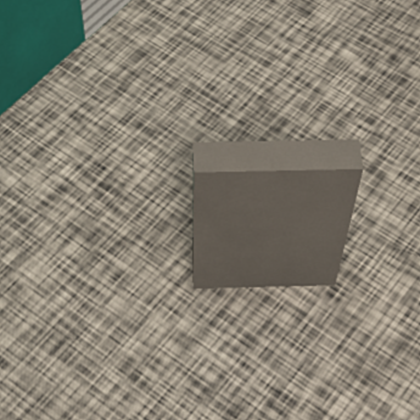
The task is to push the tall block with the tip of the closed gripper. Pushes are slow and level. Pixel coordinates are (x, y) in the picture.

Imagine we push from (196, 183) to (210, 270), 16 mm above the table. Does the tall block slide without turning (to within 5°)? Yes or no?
No
